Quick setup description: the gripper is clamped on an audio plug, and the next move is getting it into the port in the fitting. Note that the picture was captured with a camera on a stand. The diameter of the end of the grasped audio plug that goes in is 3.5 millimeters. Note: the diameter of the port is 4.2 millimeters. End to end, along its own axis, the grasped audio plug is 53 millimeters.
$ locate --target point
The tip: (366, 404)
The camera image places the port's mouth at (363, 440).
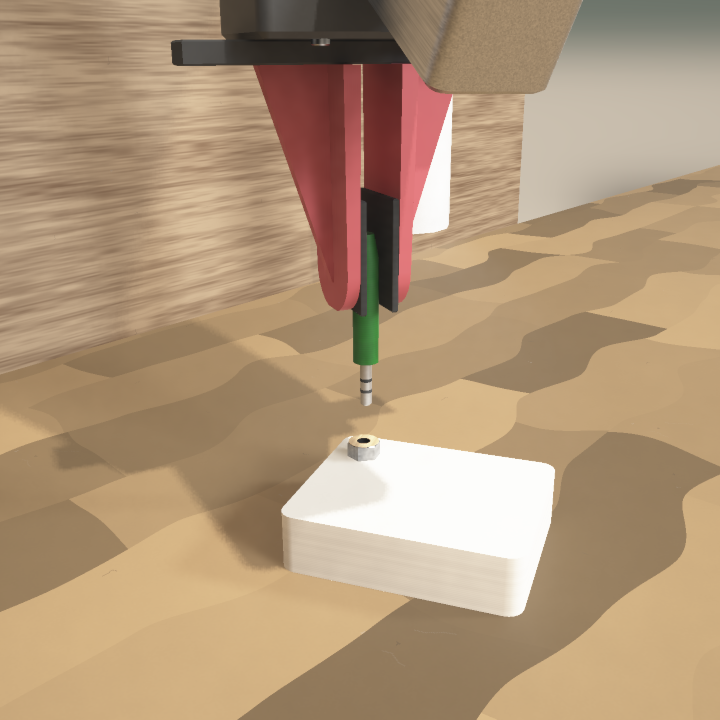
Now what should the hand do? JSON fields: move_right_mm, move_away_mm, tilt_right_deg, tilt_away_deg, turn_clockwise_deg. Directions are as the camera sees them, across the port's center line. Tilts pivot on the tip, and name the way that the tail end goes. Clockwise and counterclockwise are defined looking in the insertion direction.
{"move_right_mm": -0.8, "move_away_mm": -0.7, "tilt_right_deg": 0, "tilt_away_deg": 0, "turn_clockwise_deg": 0}
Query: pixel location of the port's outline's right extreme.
(370, 440)
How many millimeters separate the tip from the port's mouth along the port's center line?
12 mm
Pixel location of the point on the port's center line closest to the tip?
(363, 405)
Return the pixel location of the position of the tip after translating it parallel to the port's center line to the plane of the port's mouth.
(366, 439)
